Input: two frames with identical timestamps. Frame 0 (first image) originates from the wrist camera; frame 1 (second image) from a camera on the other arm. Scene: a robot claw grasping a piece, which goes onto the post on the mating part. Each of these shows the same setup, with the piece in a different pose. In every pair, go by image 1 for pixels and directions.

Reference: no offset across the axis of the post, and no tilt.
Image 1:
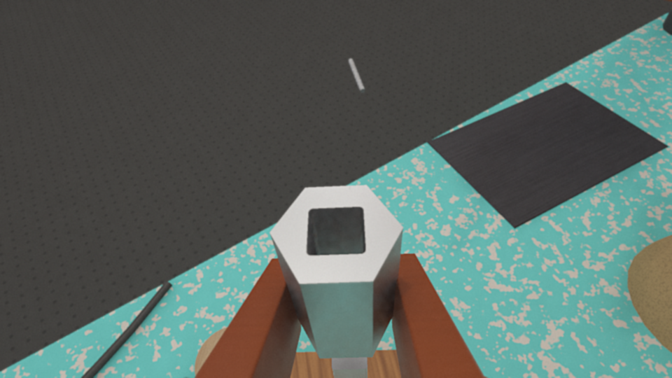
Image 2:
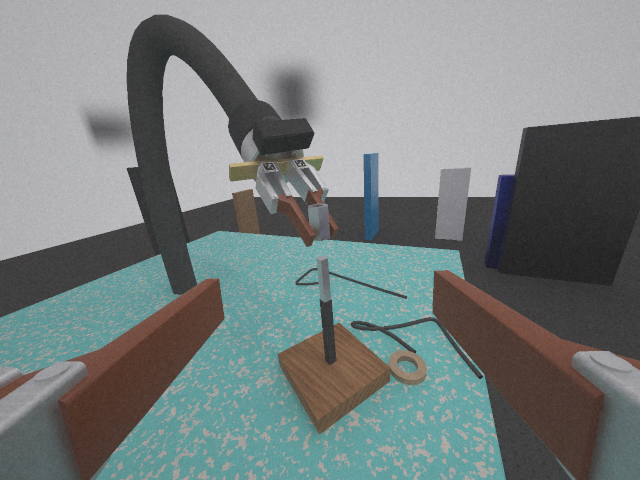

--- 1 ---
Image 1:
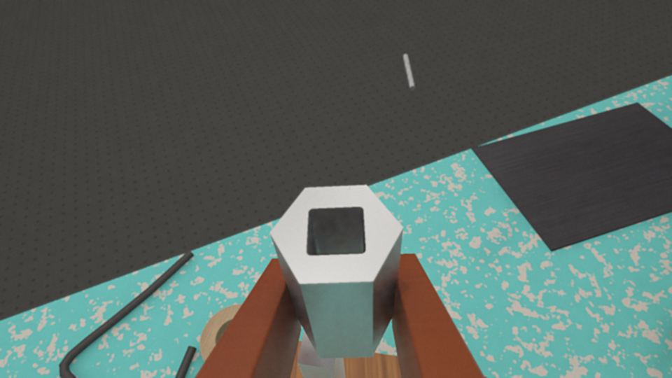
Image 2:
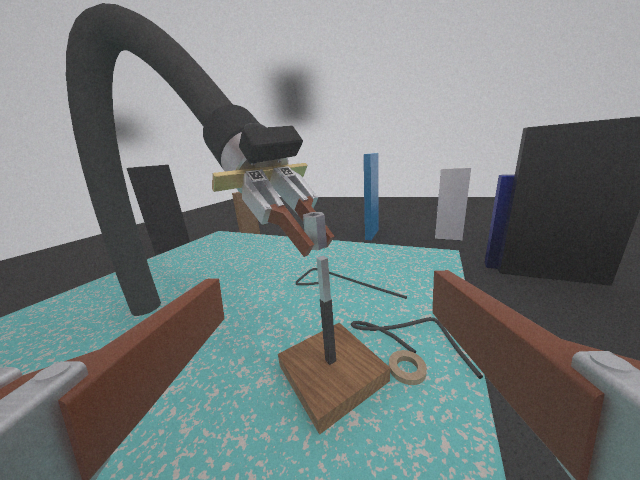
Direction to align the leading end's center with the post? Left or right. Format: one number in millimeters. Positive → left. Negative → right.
+7.8

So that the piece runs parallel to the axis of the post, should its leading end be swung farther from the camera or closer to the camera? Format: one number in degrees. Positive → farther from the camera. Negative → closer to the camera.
0.0

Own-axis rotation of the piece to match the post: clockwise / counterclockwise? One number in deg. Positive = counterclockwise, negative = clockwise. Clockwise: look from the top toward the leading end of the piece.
-10.2

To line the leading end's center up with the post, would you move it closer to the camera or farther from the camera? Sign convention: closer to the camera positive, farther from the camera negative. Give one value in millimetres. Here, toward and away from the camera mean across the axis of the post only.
0.0

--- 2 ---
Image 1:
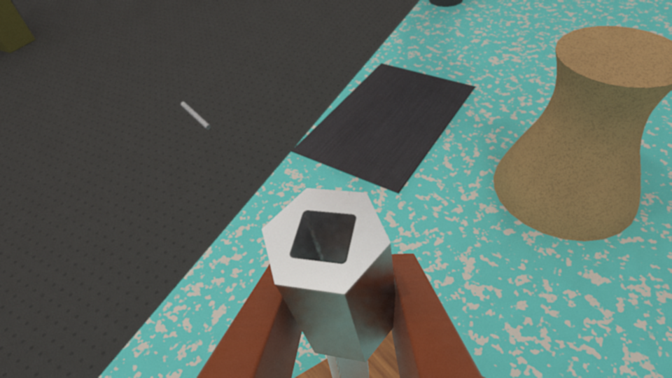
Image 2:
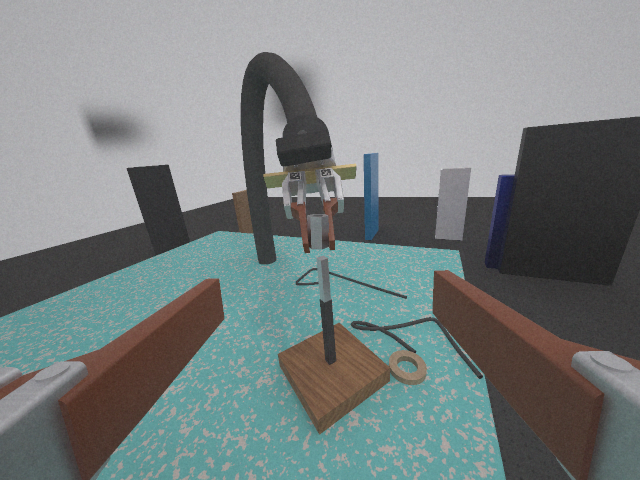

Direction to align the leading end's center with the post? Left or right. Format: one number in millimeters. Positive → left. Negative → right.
+2.3

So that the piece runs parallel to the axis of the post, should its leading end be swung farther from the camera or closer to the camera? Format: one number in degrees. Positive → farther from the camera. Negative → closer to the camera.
-3.6

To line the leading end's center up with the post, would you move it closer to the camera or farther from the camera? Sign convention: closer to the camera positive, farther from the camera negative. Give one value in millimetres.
-3.7
